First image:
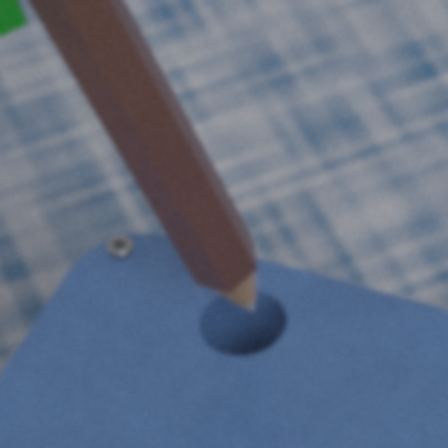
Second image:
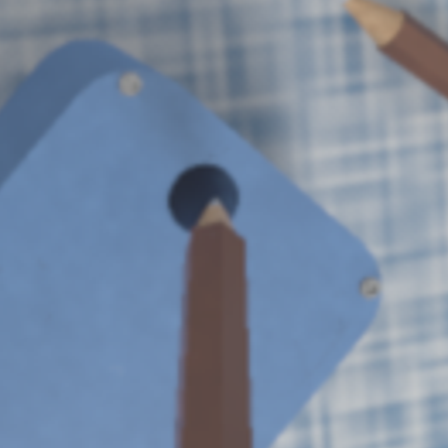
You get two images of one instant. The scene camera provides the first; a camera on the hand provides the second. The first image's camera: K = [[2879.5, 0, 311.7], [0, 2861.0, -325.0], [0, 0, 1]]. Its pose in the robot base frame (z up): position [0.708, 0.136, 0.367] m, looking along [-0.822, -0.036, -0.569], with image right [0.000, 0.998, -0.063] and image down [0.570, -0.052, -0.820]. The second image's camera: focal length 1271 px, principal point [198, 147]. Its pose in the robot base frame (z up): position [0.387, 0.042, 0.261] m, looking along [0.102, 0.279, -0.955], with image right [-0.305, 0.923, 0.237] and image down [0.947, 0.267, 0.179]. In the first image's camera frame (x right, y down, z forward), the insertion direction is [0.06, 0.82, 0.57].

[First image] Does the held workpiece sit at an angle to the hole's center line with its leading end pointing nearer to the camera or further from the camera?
further
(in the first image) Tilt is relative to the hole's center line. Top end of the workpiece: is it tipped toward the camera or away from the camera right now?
toward
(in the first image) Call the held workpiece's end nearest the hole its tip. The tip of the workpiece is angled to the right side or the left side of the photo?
It is angled to the right side.
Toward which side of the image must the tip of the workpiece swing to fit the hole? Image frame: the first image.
Left
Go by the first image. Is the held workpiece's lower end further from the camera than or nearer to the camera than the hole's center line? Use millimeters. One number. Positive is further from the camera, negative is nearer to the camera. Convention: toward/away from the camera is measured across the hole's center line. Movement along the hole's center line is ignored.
0.4
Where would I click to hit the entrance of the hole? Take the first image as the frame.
[243, 322]
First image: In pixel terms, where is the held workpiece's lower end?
[251, 307]
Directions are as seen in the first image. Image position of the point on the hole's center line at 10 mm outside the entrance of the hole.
[237, 274]
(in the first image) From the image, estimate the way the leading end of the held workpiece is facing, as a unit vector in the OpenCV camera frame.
[0.22, 0.58, 0.78]
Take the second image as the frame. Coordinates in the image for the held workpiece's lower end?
[215, 201]
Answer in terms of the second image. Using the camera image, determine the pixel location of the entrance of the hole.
[203, 199]
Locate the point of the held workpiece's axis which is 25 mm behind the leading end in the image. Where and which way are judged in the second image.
[214, 275]
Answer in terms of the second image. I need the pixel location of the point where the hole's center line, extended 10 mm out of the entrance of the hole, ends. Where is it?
[218, 212]
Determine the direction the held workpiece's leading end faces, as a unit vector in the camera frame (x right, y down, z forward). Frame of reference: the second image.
[0.02, -0.42, 0.91]
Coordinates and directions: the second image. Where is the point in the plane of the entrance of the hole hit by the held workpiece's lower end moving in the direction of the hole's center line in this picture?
[211, 198]
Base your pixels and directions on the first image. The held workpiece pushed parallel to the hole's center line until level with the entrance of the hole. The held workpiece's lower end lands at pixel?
[252, 319]
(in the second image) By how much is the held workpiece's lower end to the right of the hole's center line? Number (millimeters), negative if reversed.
1.5
